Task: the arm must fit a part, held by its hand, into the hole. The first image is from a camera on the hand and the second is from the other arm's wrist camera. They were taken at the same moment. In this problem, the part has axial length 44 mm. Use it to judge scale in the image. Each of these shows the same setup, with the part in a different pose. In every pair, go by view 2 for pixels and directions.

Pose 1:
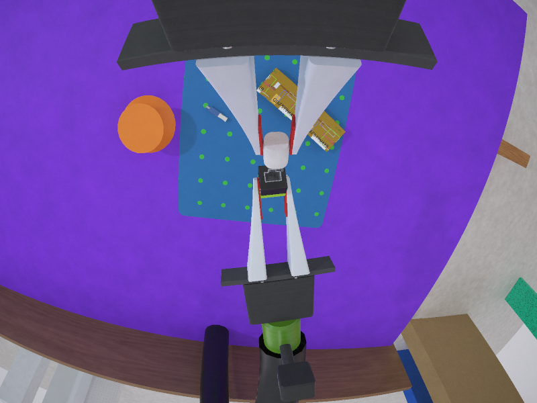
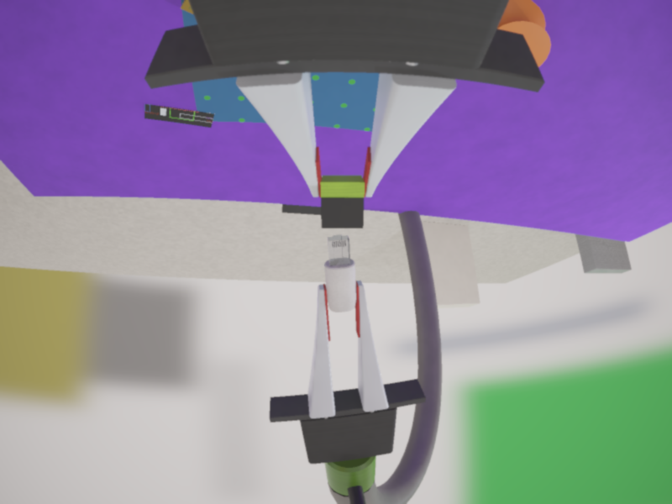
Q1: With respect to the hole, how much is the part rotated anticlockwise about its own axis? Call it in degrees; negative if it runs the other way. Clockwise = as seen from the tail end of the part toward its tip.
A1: -7
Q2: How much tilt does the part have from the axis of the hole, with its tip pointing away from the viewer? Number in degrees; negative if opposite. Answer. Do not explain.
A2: -1
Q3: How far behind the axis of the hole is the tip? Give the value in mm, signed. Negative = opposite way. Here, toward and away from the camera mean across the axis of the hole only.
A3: 3
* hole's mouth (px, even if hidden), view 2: (342, 222)
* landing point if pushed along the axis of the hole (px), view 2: (338, 220)
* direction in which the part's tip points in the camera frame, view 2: [-0.05, -0.92, -0.39]

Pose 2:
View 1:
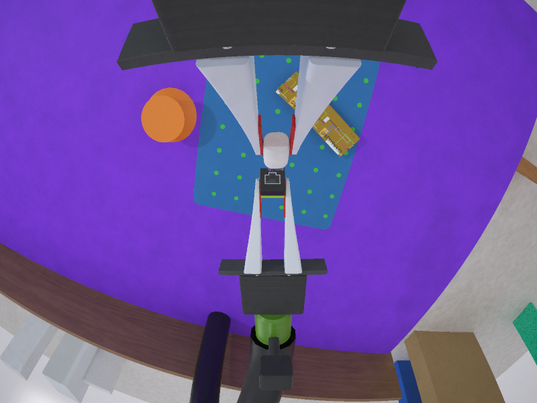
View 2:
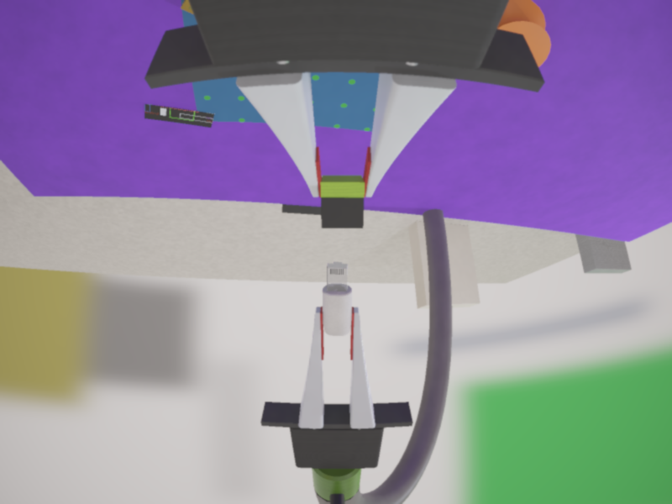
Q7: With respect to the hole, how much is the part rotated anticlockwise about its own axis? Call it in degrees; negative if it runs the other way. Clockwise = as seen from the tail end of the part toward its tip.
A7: 3
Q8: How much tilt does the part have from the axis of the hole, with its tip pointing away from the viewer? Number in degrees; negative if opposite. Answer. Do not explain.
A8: 0
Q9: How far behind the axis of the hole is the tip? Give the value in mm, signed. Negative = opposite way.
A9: 2
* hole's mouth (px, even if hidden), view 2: (342, 222)
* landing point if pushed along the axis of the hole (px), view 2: (337, 221)
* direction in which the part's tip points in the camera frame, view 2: [0.00, -0.92, -0.38]
